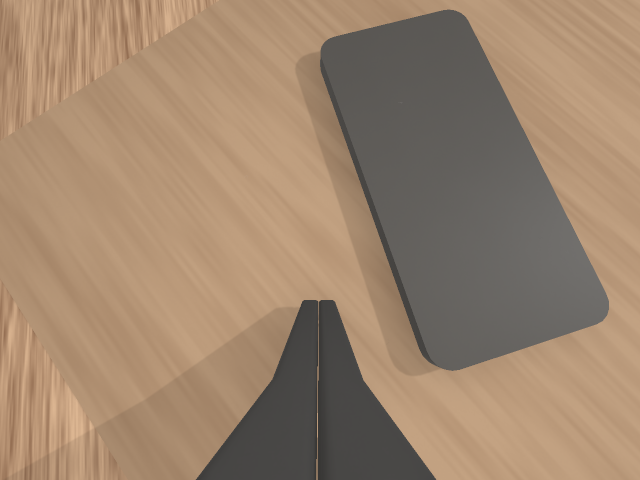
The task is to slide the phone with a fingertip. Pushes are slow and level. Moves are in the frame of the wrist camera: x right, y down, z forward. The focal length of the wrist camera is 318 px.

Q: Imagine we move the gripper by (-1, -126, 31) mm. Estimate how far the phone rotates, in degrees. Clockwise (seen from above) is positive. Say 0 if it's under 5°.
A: 0

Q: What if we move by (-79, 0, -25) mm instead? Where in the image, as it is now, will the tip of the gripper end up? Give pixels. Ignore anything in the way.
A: (60, 325)

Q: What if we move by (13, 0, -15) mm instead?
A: (356, 316)

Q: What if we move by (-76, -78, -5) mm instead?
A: (115, 99)
